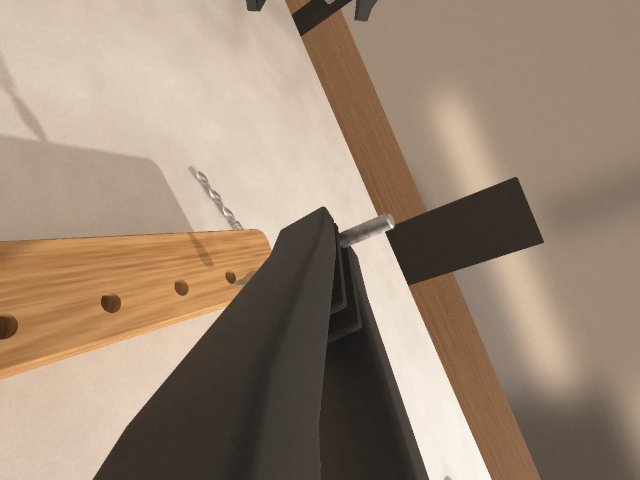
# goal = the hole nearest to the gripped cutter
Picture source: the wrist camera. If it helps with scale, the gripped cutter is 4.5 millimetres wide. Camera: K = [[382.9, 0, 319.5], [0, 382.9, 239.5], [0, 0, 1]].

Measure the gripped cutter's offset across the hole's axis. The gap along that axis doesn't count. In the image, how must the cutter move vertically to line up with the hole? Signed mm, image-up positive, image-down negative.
+3.1 mm
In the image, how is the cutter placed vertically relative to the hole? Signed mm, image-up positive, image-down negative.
-3.1 mm
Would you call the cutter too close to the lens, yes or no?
Yes
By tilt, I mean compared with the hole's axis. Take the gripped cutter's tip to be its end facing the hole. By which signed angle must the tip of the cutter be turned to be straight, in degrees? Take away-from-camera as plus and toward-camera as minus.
-3°
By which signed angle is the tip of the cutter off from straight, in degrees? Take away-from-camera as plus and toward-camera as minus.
+3°
